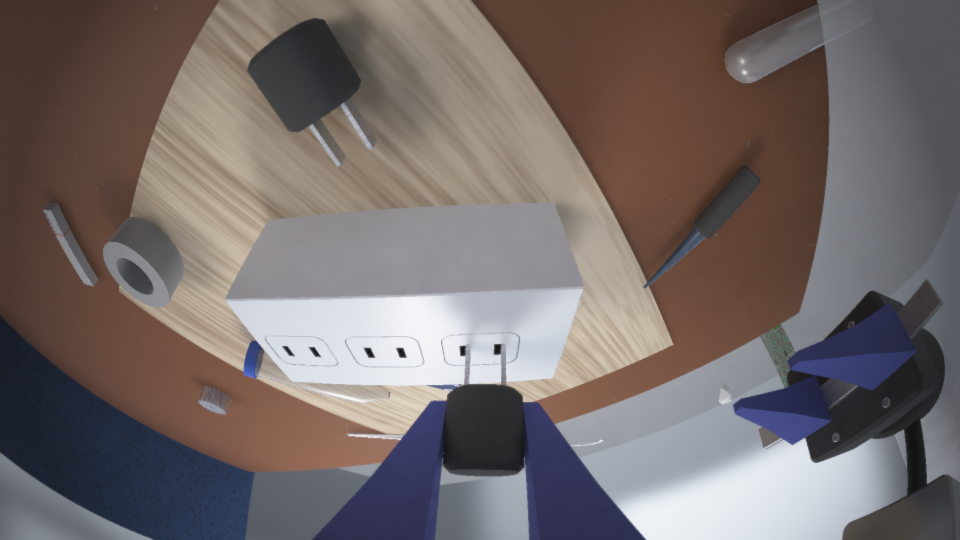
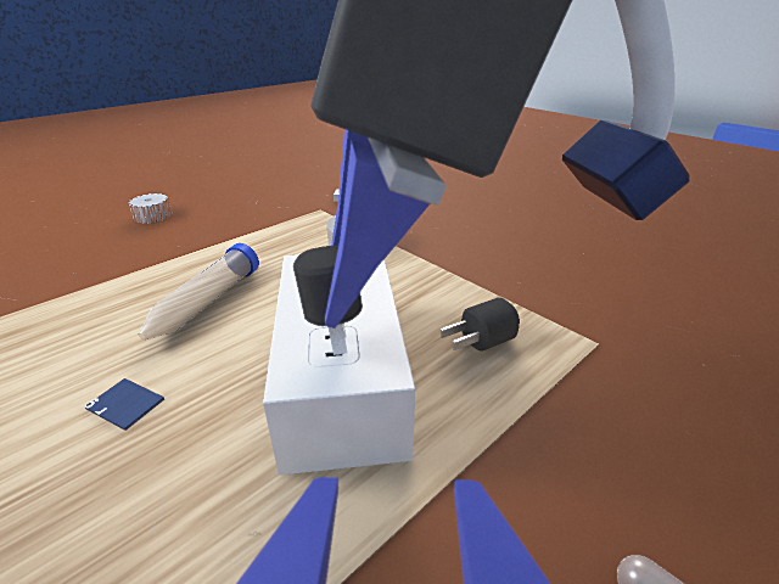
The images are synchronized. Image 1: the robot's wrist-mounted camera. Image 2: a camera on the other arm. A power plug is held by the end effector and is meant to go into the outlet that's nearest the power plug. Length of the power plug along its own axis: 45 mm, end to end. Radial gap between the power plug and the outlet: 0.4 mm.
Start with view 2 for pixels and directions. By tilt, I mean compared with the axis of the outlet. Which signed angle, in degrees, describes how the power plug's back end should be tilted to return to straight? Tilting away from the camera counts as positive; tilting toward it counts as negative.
-4°
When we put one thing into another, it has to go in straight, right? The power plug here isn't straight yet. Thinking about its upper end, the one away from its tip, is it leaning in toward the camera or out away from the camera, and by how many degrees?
Out away from the camera, 4 degrees.
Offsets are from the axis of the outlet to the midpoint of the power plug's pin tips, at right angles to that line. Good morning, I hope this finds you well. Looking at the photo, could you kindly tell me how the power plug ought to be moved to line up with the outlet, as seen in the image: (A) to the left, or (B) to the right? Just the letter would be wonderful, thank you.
A
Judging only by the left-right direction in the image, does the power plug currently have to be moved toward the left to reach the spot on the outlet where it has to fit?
Yes
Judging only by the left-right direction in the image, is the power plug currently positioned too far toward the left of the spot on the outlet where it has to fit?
No
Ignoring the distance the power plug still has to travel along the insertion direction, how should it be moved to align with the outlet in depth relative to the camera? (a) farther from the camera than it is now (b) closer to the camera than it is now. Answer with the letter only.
a
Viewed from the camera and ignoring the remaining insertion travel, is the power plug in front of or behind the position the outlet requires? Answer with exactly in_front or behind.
in_front
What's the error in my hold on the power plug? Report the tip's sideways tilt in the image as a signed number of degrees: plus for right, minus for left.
5°
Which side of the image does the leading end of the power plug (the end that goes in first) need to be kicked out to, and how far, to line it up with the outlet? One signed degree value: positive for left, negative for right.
5°
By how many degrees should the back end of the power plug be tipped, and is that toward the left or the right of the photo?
5°, toward the right.
